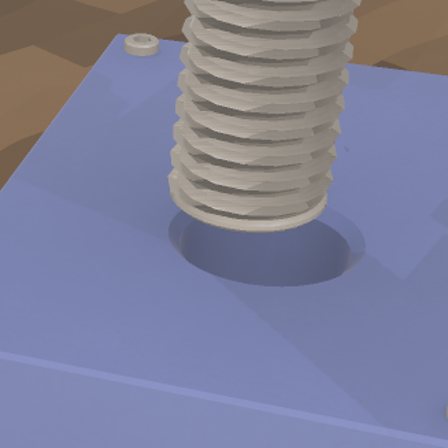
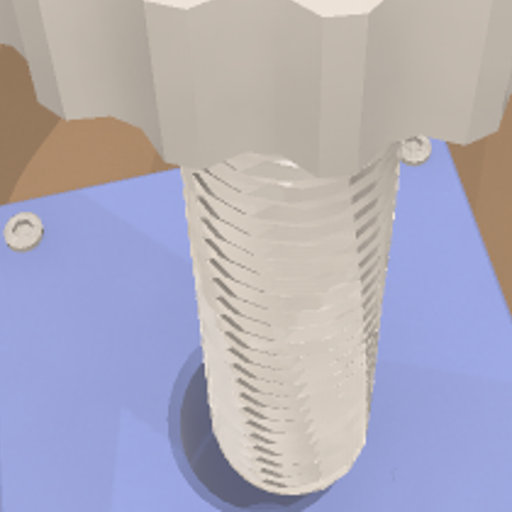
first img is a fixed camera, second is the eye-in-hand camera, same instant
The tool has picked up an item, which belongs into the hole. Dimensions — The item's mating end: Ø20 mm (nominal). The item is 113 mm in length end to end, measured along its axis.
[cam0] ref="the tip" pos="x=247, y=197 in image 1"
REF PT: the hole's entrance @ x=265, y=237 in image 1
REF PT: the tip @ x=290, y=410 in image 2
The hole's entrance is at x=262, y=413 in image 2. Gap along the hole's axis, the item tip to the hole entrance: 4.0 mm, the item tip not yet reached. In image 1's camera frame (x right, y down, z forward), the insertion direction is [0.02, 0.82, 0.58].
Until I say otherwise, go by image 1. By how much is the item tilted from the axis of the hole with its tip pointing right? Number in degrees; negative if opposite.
0
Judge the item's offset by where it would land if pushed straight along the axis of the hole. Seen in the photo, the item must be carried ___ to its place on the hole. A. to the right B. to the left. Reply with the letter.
A
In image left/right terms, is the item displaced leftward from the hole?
Yes
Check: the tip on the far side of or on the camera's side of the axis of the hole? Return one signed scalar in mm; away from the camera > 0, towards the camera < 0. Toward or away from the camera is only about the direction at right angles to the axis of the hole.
+2.3
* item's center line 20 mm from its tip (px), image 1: x=266, y=44
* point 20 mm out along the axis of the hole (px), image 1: x=285, y=86
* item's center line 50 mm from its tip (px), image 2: x=290, y=208
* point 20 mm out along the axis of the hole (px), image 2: x=261, y=346
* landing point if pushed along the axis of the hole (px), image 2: x=290, y=422
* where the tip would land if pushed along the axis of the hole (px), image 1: x=243, y=226
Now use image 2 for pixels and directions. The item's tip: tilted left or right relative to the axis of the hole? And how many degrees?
0°
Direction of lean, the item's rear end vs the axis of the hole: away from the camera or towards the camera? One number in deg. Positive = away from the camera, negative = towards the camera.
0
